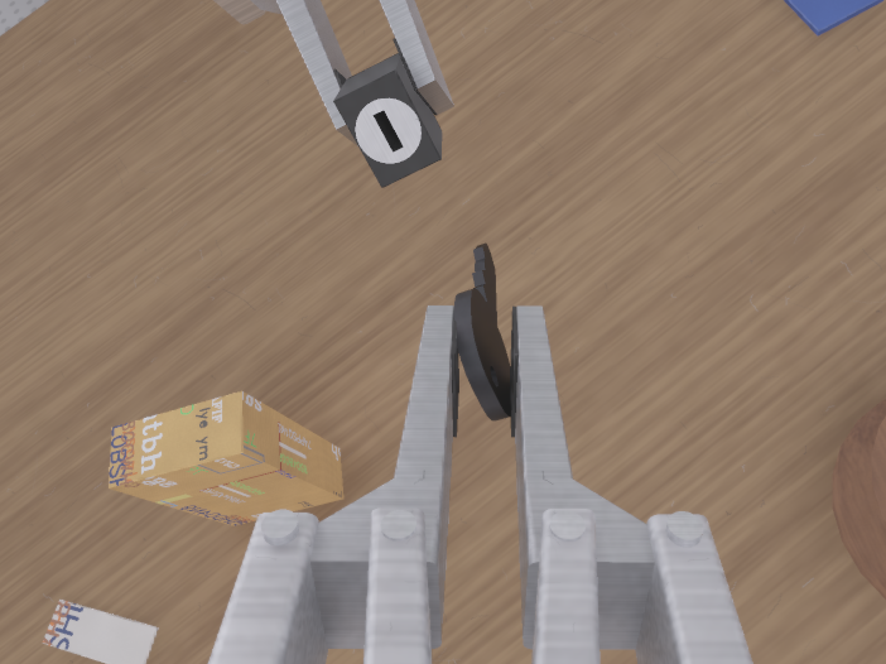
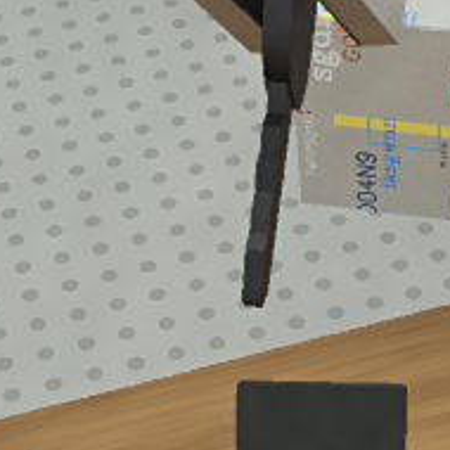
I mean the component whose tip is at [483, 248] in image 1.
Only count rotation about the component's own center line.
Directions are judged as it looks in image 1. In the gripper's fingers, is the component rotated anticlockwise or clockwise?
anticlockwise

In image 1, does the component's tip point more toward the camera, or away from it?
away

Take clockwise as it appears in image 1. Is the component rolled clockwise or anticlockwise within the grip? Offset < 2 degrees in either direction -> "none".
anticlockwise

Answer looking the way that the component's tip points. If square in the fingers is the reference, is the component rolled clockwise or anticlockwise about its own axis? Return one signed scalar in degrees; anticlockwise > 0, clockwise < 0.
21
